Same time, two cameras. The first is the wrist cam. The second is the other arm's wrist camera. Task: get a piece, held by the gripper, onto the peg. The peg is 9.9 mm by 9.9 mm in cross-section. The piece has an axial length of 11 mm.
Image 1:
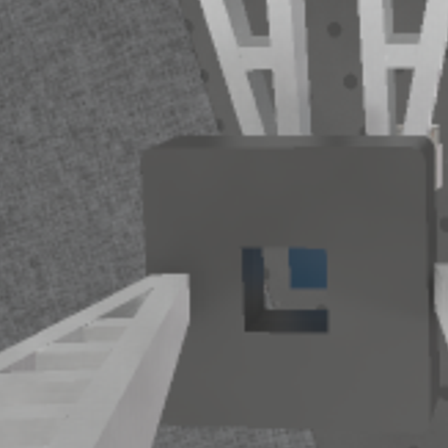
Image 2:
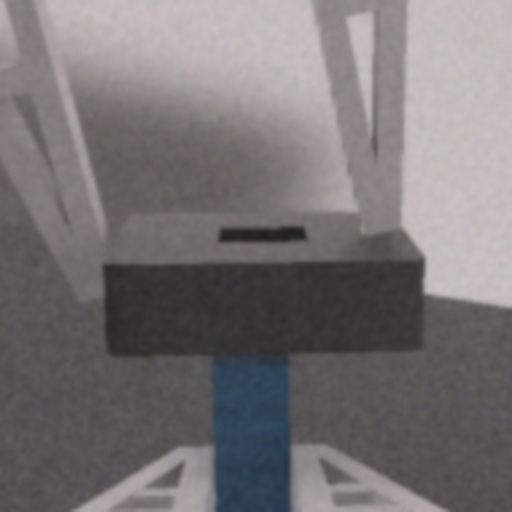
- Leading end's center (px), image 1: (303, 269)
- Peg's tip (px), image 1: (323, 254)
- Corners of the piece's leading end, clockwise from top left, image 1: (166, 135), (435, 134), (440, 404), (179, 396)
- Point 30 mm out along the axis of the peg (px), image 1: (271, 313)
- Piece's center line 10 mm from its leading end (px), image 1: (286, 288)
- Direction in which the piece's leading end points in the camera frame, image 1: [0.16, -0.14, 0.98]
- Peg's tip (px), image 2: (250, 354)
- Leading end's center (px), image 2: (264, 317)
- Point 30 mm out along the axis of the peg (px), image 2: (246, 122)
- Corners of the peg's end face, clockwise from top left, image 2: (213, 345), (287, 344), (289, 364), (211, 366)
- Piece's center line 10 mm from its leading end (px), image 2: (262, 241)
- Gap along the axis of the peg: 4.8 mm
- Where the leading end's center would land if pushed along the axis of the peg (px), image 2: (264, 352)
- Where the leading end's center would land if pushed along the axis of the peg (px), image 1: (310, 261)
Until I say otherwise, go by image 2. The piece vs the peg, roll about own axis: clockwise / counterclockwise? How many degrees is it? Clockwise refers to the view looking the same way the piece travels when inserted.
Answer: 0°
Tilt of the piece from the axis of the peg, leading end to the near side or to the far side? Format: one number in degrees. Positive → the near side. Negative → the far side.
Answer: 0
